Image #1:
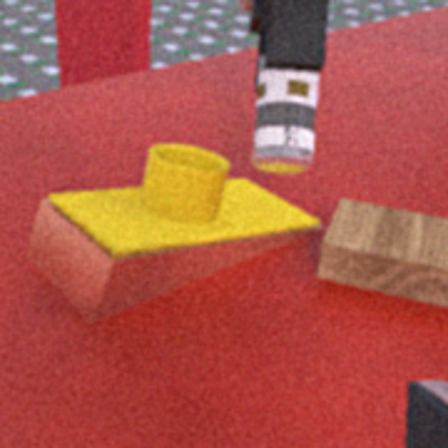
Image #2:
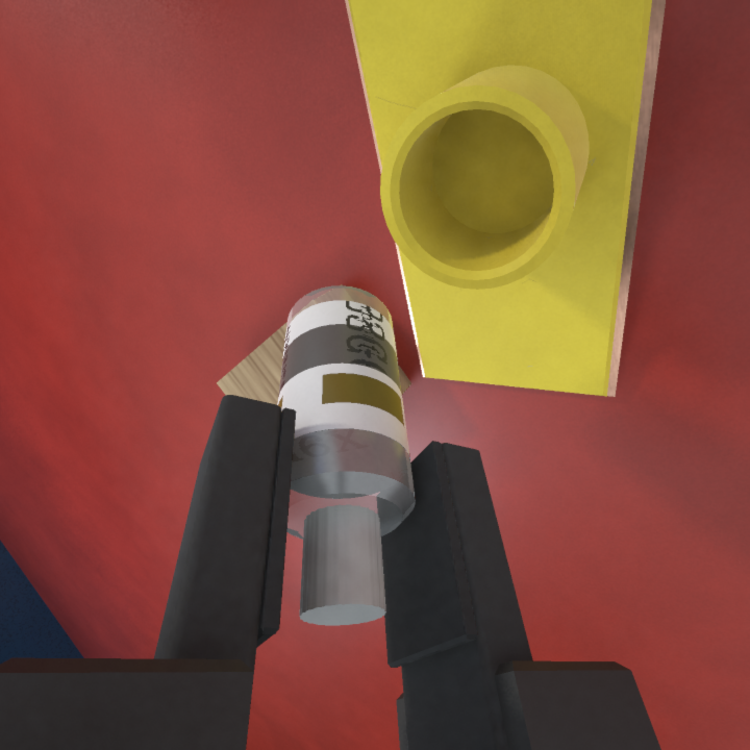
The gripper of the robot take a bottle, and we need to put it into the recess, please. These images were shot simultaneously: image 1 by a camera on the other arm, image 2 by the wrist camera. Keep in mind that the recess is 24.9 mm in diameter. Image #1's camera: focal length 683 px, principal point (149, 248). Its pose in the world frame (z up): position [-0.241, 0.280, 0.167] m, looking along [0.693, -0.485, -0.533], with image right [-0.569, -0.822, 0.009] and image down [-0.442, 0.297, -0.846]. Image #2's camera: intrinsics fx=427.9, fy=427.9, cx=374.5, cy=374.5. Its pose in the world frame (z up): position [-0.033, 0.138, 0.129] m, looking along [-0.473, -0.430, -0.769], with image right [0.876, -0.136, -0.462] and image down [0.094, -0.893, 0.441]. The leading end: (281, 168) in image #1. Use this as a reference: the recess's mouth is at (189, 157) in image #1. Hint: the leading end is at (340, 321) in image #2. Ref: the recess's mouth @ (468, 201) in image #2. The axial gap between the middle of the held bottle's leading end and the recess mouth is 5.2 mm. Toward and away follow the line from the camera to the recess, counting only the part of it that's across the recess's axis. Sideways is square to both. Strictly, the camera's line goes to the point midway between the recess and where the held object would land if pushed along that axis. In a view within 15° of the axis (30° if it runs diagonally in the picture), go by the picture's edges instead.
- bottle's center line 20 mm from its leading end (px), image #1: (285, 114)
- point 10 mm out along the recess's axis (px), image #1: (195, 132)
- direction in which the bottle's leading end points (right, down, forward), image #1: [-0.08, 0.99, -0.06]
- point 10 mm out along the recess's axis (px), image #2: (449, 225)
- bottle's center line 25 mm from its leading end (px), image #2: (341, 420)
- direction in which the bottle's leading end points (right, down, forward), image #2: [-0.06, -0.75, 0.66]
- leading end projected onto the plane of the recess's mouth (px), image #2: (351, 309)
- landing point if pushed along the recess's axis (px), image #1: (278, 181)
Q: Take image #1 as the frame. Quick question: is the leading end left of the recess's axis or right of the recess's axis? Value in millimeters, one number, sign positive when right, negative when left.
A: 34.0
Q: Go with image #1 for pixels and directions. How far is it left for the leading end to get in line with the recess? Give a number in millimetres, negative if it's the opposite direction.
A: 34.0
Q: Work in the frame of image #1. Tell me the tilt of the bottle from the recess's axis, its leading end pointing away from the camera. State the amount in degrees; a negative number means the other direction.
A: -27.8
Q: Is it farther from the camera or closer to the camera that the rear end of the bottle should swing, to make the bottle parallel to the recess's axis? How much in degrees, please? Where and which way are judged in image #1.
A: 27.8 deg closer
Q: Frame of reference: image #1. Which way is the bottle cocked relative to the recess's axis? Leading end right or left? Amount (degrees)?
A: 9.2 deg right
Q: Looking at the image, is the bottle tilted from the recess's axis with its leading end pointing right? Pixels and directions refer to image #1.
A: yes
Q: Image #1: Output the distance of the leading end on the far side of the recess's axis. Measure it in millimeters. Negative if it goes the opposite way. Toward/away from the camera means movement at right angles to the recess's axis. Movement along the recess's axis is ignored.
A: -4.9
